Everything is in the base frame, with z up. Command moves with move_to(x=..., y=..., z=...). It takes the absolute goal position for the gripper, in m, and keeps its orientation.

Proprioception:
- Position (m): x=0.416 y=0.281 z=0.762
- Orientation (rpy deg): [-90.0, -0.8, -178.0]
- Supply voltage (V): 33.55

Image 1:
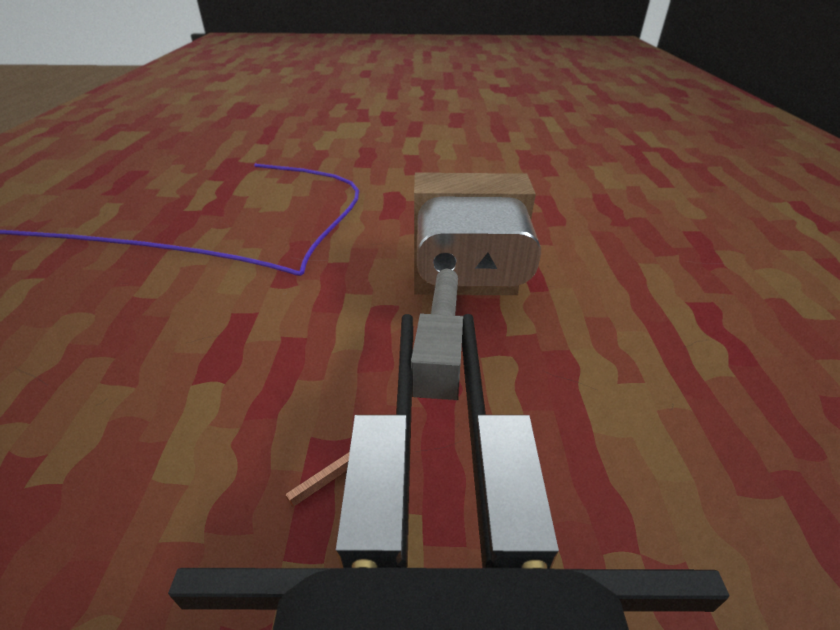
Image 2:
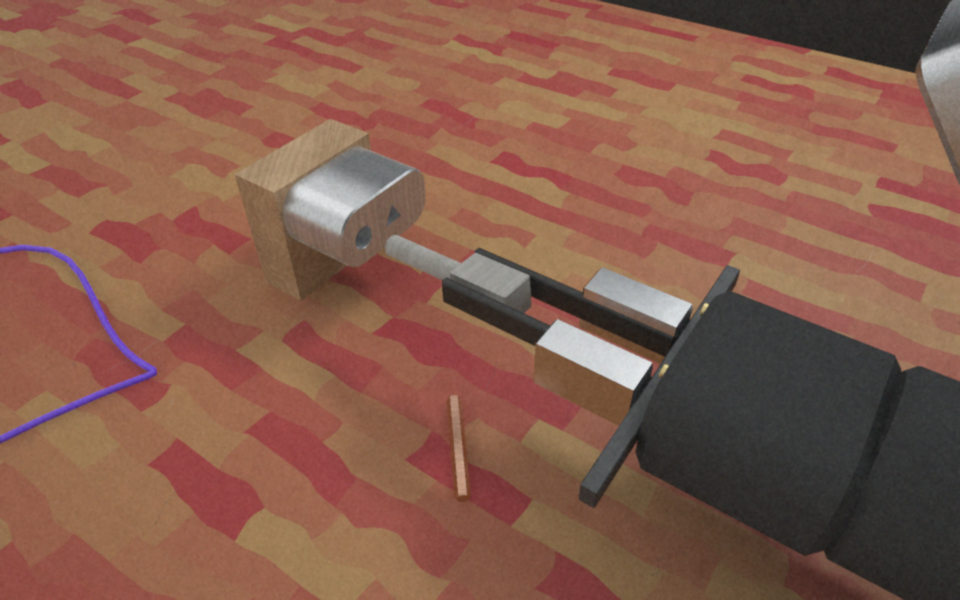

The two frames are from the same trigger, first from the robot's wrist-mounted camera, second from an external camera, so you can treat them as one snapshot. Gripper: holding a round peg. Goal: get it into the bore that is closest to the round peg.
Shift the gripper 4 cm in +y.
move_to(x=0.416, y=0.321, z=0.762)
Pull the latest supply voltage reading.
33.55 V
